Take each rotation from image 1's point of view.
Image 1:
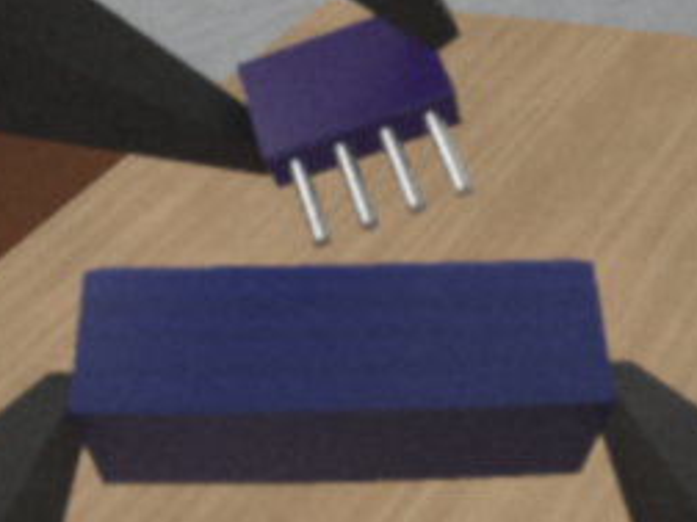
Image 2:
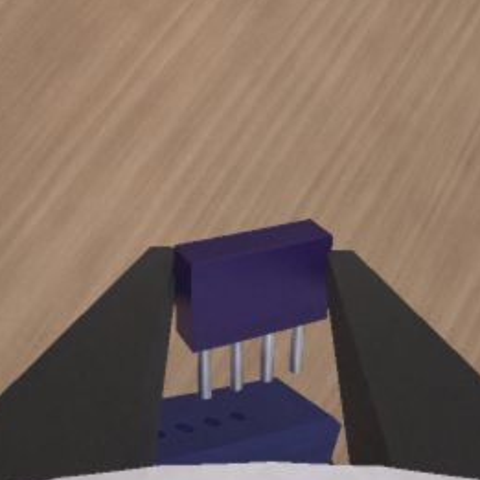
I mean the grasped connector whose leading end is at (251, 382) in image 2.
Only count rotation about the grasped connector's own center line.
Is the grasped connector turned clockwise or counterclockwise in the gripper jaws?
Clockwise
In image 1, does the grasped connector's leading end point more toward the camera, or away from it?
Toward
